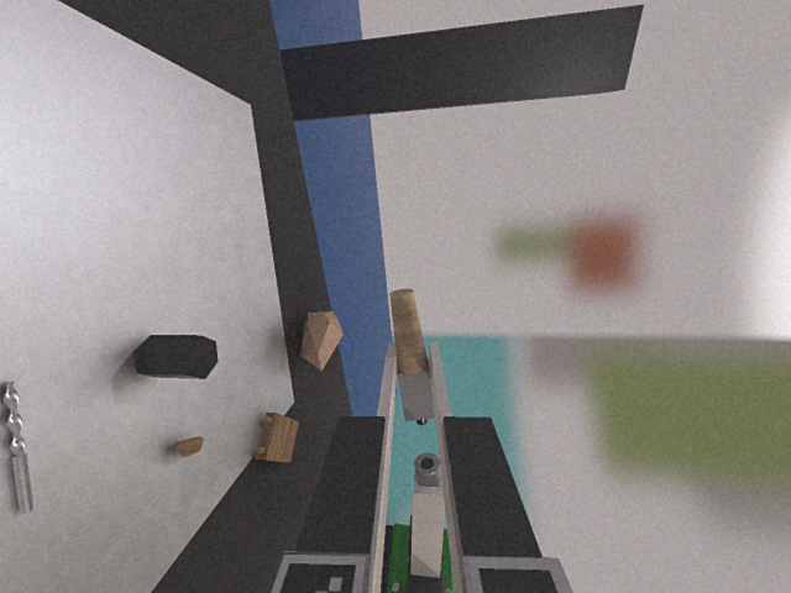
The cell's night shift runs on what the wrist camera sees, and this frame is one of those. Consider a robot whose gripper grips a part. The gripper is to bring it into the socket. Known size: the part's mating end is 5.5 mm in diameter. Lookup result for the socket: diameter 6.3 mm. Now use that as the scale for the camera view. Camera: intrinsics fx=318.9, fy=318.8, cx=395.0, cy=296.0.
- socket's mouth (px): [426, 462]
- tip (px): [421, 421]
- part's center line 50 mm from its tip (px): [407, 328]
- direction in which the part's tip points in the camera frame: [0.16, 0.95, 0.28]
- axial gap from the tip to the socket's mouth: 9.0 mm
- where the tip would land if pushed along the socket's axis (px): [424, 436]
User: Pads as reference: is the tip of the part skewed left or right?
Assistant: right
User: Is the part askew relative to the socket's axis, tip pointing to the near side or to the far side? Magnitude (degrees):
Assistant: near side, 3 degrees
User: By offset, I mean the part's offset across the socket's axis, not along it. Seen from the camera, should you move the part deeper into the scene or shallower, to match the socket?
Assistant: Shallower
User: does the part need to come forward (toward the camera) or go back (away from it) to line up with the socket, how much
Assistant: forward, 16.3 mm
